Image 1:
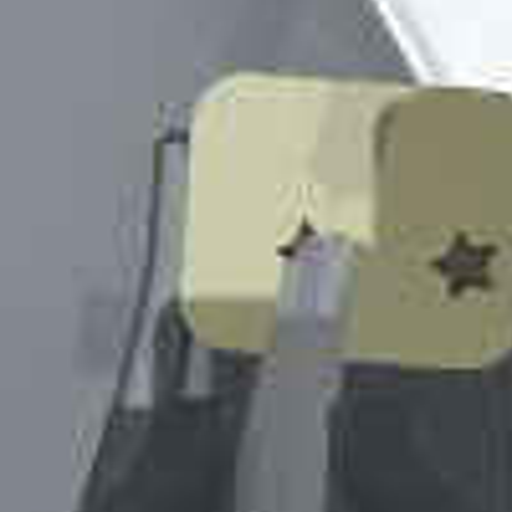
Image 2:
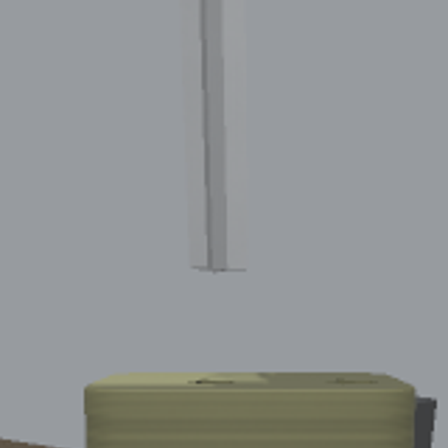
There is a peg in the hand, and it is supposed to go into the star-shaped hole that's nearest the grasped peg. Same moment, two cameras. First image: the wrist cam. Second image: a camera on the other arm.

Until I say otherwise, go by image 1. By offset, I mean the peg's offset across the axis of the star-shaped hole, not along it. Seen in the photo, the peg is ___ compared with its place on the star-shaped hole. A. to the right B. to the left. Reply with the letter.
A
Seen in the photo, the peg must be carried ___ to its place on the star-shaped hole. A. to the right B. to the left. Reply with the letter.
B
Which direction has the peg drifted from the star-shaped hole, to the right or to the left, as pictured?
It has drifted to the right.
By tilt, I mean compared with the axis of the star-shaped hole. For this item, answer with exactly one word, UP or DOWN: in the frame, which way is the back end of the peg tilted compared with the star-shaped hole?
DOWN
